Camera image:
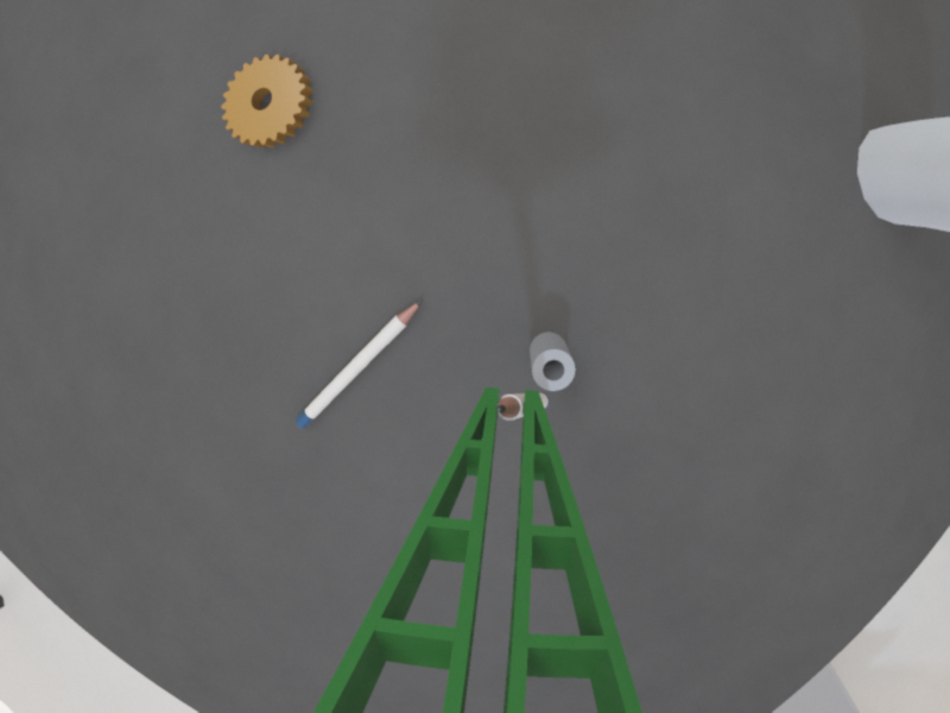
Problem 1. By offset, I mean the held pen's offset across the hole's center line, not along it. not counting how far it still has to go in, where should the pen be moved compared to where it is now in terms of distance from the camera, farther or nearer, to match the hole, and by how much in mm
nearer, 14.1 mm
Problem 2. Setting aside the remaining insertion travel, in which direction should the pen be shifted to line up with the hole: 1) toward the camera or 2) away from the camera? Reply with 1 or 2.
1
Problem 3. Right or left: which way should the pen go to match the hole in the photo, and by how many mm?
Right, 8.8 mm
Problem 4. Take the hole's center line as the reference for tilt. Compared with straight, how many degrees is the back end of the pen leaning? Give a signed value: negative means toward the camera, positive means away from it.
-19.7°
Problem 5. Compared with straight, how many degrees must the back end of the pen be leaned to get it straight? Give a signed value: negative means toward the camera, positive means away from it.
+19.7°
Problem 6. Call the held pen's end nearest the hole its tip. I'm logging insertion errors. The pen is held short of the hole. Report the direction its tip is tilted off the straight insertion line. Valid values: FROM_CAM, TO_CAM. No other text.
FROM_CAM
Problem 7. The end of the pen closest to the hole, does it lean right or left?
It leans right.
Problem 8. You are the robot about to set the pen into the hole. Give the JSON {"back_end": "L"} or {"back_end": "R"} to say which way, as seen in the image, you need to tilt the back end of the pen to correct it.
{"back_end": "R"}
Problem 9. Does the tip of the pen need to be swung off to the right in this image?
No.
